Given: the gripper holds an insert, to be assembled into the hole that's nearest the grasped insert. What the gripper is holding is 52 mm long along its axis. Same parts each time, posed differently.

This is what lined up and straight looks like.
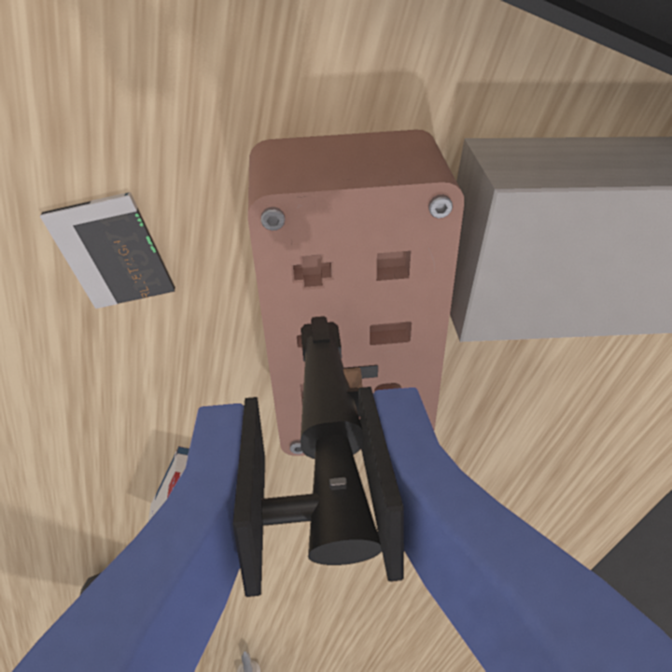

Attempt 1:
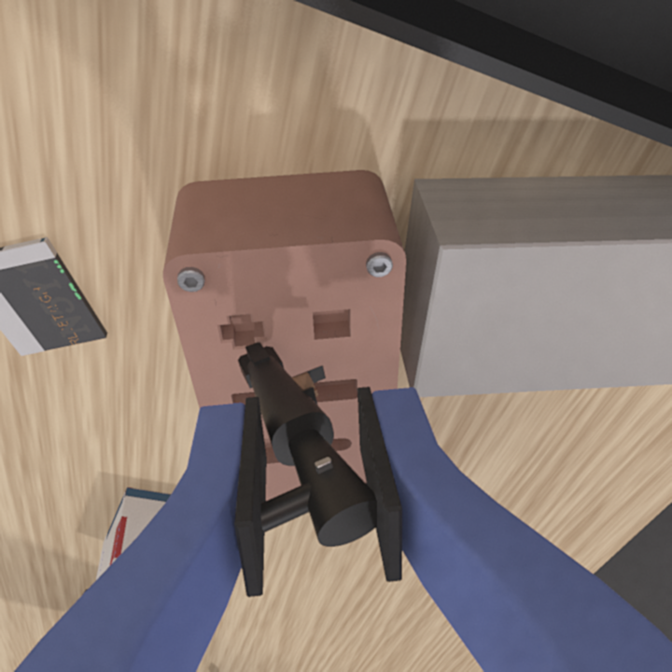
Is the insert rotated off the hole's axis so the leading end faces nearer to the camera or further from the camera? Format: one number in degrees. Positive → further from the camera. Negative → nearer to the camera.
15
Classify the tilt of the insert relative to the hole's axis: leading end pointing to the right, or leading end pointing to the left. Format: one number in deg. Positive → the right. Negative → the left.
-16
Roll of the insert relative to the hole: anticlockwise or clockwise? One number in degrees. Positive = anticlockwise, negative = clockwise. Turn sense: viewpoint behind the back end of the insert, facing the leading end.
6
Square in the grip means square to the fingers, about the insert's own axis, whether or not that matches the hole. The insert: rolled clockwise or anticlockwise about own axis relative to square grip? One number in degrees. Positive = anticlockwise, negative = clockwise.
8
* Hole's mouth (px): (242,332)
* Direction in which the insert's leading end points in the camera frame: [-0.39, -0.45, 0.80]
